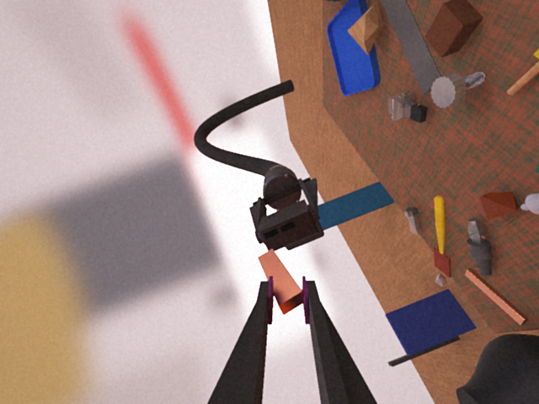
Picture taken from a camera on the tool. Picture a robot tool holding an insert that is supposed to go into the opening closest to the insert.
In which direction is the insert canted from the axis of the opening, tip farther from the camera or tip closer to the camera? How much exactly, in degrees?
Farther, 8°
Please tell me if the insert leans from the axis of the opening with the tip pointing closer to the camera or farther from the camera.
Farther
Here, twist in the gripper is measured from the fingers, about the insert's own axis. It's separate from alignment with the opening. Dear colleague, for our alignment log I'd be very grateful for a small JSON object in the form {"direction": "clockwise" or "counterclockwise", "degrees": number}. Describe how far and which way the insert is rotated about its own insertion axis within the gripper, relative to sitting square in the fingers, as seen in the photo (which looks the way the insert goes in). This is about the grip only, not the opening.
{"direction": "counterclockwise", "degrees": 25}
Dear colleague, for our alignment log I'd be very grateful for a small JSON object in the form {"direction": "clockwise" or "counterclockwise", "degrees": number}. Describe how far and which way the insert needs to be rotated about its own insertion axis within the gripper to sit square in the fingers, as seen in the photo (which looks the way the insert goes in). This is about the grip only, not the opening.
{"direction": "clockwise", "degrees": 25}
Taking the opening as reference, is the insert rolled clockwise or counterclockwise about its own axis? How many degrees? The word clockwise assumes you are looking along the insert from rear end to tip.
Counterclockwise, 2°
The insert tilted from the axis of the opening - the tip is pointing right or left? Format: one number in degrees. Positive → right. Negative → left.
-13
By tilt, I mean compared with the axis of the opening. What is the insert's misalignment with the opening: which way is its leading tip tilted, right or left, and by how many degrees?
Left, 13 degrees
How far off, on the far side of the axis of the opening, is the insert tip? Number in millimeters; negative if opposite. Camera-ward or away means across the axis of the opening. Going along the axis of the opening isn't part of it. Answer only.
-1.1
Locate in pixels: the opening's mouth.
(271, 233)
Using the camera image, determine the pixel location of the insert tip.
(266, 255)
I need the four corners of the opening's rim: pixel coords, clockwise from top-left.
(263, 233), (276, 228), (279, 233), (266, 239)
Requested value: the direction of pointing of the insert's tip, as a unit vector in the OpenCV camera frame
[-0.19, -0.08, 0.98]
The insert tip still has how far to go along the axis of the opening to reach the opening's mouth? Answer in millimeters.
Hard to tell from this far: roughly 44 to 70 mm. A closer look would settle it.
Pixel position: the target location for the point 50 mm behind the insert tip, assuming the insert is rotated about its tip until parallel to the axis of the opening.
(260, 292)
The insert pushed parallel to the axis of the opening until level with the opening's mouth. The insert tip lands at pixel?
(270, 232)
